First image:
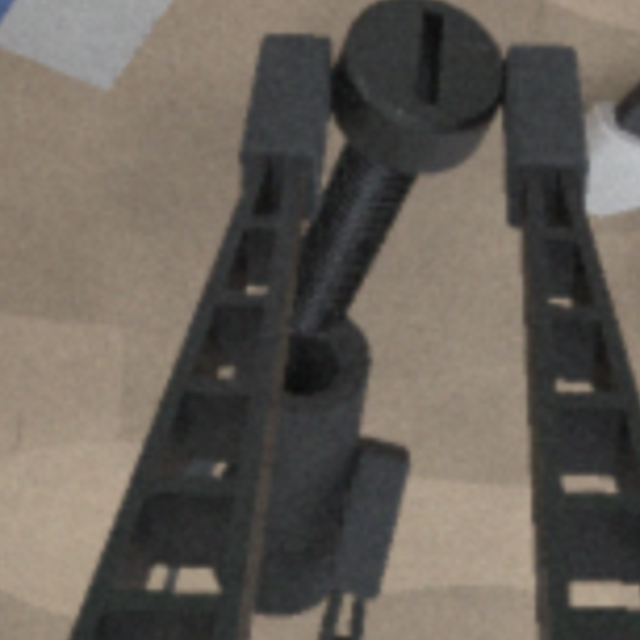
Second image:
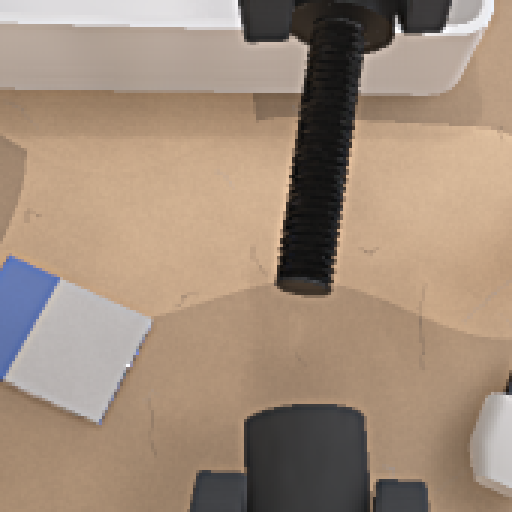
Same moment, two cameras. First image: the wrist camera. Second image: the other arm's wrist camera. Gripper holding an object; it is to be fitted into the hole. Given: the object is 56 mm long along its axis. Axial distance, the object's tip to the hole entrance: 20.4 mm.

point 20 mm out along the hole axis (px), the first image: [315, 263]
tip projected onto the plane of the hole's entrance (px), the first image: [299, 400]

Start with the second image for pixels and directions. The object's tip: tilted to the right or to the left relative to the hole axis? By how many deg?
10.8° left

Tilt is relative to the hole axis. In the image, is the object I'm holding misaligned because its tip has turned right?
No
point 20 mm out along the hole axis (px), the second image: [298, 309]
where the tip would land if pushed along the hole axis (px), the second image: [309, 407]
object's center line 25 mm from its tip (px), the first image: [358, 206]

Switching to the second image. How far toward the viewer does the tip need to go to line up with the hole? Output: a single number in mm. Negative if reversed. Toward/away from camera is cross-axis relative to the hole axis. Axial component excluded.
-8
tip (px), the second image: [303, 289]
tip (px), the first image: [311, 305]

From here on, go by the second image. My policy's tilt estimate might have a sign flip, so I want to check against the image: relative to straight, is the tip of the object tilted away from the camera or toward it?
The tip is tilted away from the camera.

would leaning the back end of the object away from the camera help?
yes
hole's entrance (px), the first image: [303, 355]
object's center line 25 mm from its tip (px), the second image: [323, 147]
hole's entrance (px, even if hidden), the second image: [304, 421]
